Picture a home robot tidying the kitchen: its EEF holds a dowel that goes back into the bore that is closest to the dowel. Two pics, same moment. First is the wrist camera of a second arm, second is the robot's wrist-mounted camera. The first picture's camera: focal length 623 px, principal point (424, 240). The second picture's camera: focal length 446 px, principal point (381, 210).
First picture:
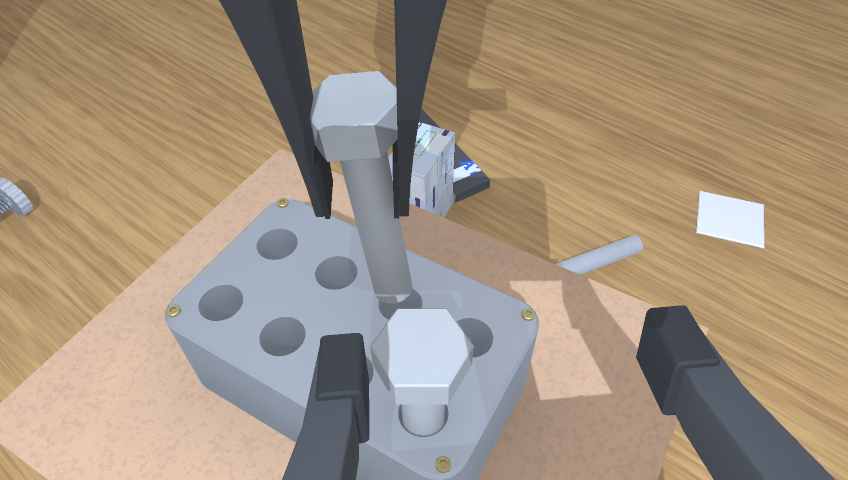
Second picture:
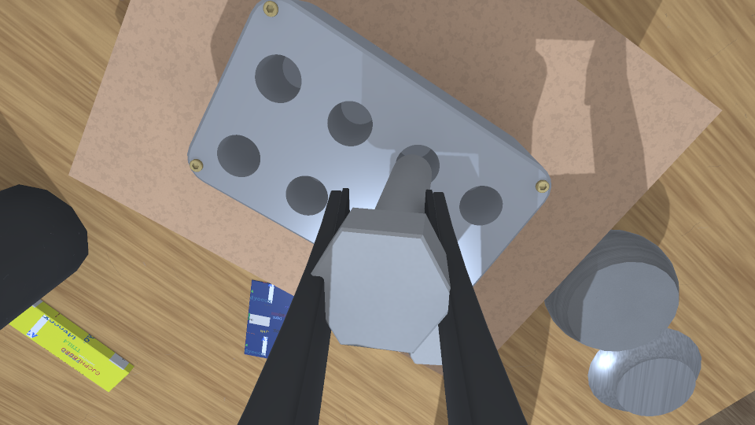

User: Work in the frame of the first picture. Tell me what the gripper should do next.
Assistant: Tilt the dowel's back end 5° right and 3° closer to the camera, pivoting on its tip. Shift the dowel 2 mm right. Then push it straight in.

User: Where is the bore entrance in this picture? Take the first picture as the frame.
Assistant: (400, 303)

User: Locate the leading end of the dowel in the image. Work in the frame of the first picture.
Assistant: (393, 288)

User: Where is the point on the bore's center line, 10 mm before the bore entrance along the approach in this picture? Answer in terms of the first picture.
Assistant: (399, 286)

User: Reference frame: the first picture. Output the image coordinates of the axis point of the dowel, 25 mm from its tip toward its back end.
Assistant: (382, 239)

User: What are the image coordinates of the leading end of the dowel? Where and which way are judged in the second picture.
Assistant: (411, 173)

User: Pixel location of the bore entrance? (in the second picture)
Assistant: (417, 166)

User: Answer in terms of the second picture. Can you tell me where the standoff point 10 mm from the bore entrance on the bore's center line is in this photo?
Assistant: (418, 175)

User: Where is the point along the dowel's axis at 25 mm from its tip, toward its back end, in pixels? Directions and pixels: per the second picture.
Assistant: (405, 197)

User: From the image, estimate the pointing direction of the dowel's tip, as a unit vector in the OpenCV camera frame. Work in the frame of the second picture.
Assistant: [0.14, -0.35, 0.93]

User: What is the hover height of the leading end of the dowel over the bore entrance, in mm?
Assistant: 9

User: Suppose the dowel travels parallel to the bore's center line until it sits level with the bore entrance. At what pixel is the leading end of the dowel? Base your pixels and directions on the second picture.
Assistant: (411, 165)

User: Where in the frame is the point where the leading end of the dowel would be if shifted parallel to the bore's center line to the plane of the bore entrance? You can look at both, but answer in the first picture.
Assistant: (394, 303)

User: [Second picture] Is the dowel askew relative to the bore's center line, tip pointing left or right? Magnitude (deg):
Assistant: 5° right

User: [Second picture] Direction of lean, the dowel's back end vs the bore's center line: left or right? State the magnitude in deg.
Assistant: 5° left
